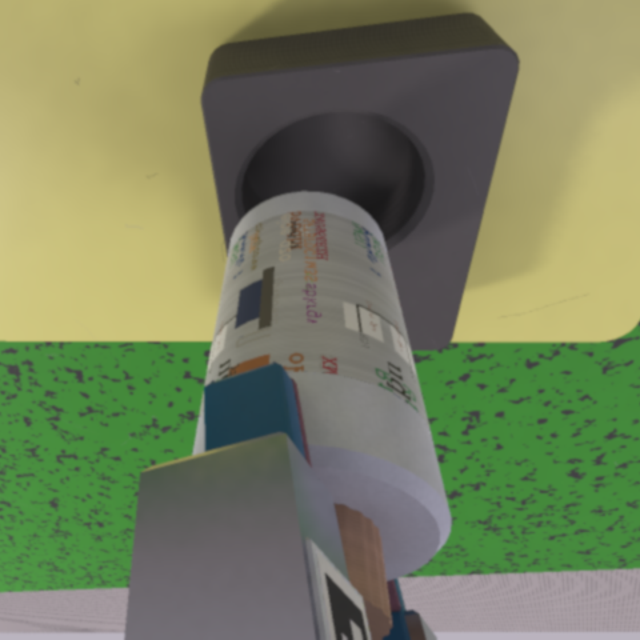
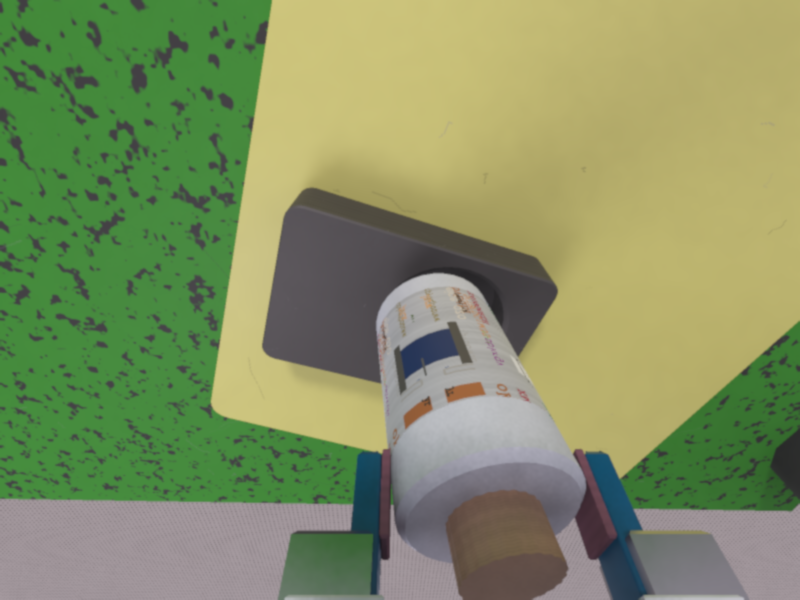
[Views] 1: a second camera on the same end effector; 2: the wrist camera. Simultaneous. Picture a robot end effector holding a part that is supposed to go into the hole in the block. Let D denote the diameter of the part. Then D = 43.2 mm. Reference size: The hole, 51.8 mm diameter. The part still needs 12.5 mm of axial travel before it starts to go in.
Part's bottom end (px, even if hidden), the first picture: (305, 253)
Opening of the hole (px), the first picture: (331, 197)
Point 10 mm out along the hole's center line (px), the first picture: (334, 219)
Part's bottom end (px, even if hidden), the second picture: (431, 320)
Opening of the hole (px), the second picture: (444, 324)
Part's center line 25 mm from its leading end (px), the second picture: (445, 363)
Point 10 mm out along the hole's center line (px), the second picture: (446, 338)
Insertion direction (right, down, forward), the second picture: [0.00, -0.53, 0.85]
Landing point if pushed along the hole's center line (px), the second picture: (429, 303)
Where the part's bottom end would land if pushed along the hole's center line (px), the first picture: (302, 225)

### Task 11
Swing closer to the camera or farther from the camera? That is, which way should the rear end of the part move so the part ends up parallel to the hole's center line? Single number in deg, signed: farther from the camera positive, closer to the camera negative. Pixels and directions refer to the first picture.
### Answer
5.9

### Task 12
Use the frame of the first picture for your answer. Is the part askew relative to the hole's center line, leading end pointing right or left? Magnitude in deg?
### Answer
1.9° right

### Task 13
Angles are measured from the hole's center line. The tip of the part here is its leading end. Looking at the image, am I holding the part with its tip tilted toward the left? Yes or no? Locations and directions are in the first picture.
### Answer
No

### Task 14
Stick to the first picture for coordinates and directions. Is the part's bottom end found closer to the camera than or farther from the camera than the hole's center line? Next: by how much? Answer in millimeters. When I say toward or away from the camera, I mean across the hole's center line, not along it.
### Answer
9.1 mm farther

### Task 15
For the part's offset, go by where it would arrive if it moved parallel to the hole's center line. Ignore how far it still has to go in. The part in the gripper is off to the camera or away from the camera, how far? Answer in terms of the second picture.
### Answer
To the camera, 12.0 mm.
